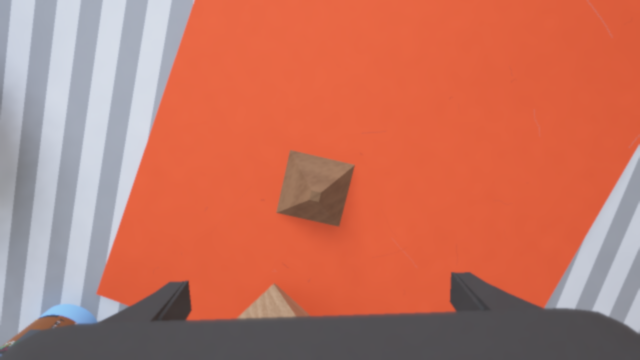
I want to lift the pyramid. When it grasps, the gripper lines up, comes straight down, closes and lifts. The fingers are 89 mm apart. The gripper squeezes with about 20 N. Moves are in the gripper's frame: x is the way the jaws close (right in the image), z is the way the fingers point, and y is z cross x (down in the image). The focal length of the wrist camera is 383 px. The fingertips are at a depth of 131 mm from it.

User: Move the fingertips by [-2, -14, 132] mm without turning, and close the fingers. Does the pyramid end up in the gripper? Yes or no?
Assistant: No

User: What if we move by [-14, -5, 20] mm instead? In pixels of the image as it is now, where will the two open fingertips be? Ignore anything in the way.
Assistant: [171, 259] and [398, 251]

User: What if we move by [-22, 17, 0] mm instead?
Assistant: [130, 340] and [384, 332]

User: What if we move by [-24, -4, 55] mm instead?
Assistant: [175, 232] and [360, 226]

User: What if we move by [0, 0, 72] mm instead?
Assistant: [234, 227] and [402, 222]

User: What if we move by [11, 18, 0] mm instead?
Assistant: [225, 340] and [477, 332]

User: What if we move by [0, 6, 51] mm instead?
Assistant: [225, 253] and [412, 247]

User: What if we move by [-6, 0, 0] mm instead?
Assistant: [173, 295] and [433, 287]

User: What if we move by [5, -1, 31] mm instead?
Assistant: [225, 255] and [435, 248]
